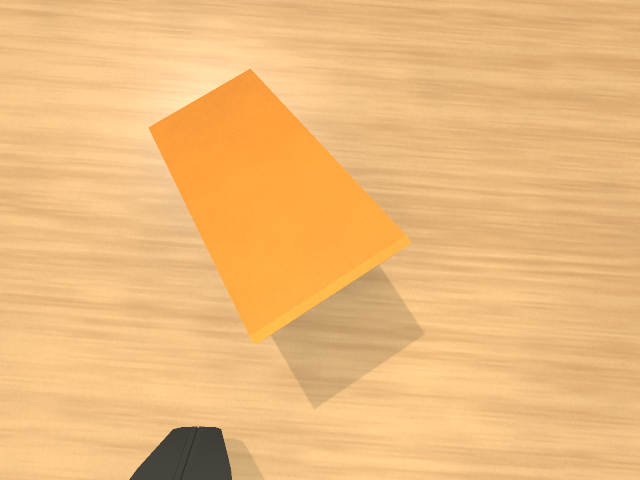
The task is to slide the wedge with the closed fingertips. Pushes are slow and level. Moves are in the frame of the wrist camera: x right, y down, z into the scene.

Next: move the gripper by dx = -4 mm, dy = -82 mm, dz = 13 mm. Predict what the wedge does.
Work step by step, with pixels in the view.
The push goes from (199, 432) to (199, 137).
In the view, it goes mostly up.
The center of mass is at (277, 214).
The push's line passes left of the center of mass.
Pushing up, left of the center of mass, turns it clockwise.
Answer: It slides, and turns clockwise by about 15° (seen from above).
